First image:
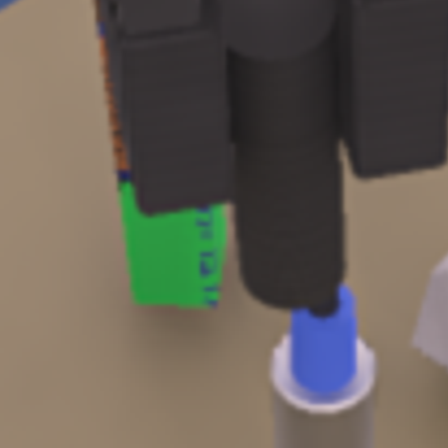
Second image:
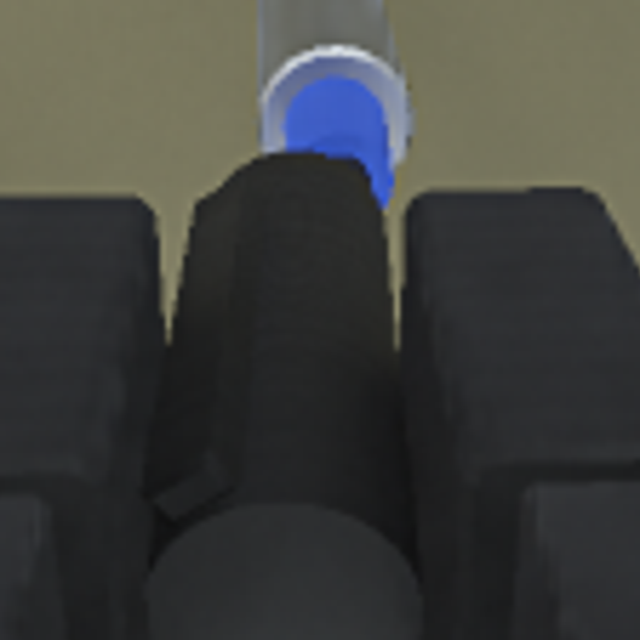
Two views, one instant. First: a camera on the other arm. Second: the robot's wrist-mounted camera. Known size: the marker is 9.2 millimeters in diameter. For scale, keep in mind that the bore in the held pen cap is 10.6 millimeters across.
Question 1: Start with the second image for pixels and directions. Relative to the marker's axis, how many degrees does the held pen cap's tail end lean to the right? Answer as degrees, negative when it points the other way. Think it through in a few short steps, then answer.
Leading end at x=296, y=233
30 mm back along its center line: x=289, y=438
If it were straight, that would be at x=306, y=432
The difference has a component of 17.3 px to the left
At about 17.29 px/mm, that's 17.3 / 17.29 = 1.0 mm
Its tail end leans asin(1.0 / 30) = 2° that way, so its leading end points to the right
Answer: -2
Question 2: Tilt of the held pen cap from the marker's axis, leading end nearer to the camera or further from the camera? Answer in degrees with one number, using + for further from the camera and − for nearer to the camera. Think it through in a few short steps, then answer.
If it were straight, the held pen cap would be seen about 22° from end-on
It's seen about 23° from end-on
Its tail end leans 23 - 22 = 1° further from the camera, so its leading end points nearer to the camera
Answer: -1
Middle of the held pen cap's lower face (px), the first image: x=293, y=267
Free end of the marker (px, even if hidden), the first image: x=322, y=261
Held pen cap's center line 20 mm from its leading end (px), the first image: x=285, y=168
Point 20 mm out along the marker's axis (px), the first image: x=321, y=159
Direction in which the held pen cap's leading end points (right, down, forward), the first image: [0.06, 0.53, 0.85]
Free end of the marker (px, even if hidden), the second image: x=348, y=225
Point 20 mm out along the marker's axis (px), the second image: x=363, y=343
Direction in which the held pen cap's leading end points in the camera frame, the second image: [-0.02, -0.54, 0.84]
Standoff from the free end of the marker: 0.4 mm
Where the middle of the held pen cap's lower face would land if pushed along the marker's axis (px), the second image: x=296, y=232
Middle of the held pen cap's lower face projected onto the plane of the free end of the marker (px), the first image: x=293, y=269
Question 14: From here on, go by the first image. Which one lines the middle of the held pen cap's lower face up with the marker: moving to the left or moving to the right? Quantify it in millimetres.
Right, 3.7 mm
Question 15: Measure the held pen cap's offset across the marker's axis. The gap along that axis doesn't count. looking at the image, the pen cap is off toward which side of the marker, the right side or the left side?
the left side
